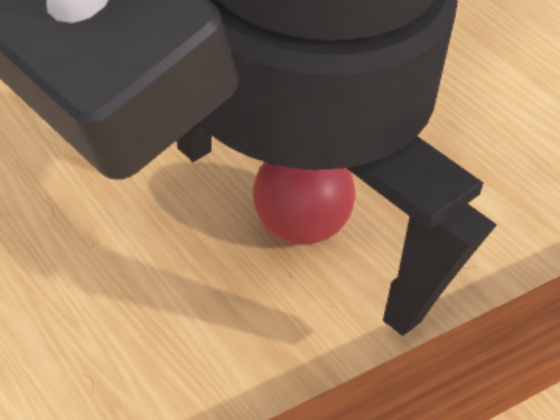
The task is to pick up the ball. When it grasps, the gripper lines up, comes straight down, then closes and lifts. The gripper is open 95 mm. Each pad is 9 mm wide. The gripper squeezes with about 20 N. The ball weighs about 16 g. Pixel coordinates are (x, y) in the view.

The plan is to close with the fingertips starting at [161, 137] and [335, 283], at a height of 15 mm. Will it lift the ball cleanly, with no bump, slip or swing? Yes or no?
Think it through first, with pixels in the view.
Way in: clear.
The fingers overlap it by 15 mm from their tips.
They only catch its edge, so the first finger pushes it aside.
Answer: No
